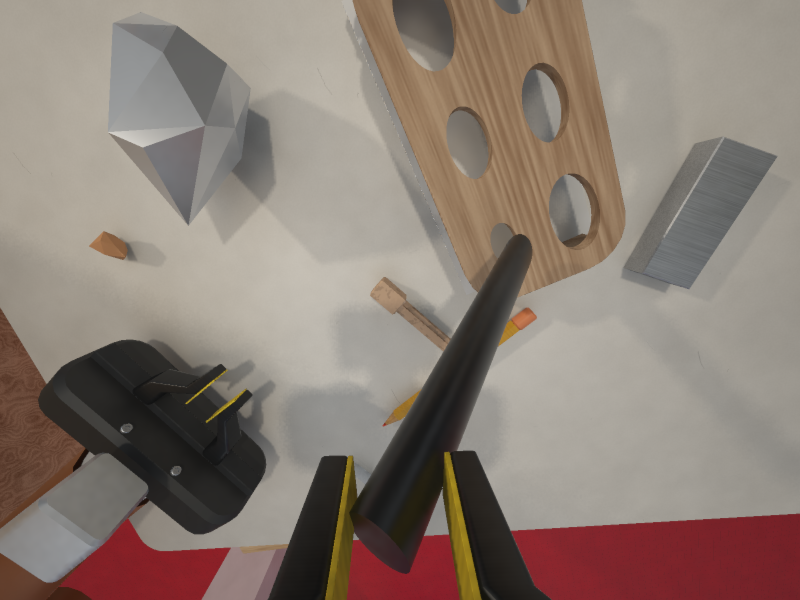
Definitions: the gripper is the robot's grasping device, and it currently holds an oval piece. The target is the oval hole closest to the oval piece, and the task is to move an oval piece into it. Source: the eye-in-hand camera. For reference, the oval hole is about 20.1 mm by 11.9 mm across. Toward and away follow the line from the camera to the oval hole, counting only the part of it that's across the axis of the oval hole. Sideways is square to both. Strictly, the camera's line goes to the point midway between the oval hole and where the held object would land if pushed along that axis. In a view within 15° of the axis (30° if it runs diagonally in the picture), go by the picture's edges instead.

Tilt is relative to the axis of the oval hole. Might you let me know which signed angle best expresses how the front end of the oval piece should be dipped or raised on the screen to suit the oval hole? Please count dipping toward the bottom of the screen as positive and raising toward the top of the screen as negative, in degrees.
+26°
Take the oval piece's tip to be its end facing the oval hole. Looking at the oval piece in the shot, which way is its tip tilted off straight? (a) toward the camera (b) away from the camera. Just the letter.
b
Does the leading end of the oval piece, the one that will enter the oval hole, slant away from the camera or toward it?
away
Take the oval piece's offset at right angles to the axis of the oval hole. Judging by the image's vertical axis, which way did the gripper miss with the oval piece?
Down
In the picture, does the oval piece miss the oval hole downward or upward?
It misses downward in the picture.
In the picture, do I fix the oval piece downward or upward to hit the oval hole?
Fix it upward in the picture.
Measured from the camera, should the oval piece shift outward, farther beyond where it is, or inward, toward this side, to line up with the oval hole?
Inward
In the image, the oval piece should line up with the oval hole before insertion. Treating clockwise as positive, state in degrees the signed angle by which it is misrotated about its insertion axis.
+25°
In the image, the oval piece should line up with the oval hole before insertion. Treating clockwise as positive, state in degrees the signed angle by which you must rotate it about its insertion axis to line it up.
-25°
